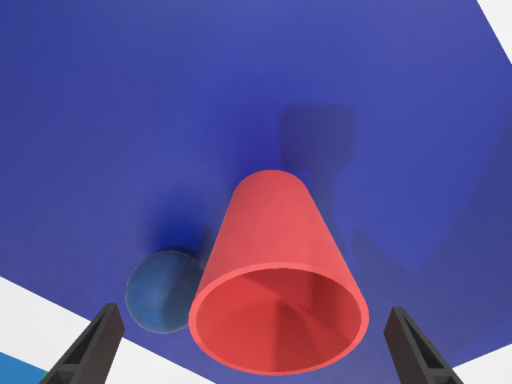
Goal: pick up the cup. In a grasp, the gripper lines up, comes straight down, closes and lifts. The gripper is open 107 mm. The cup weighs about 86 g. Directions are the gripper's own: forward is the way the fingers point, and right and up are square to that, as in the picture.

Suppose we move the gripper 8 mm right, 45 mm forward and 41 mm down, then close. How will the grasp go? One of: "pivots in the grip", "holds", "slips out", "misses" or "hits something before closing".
holds
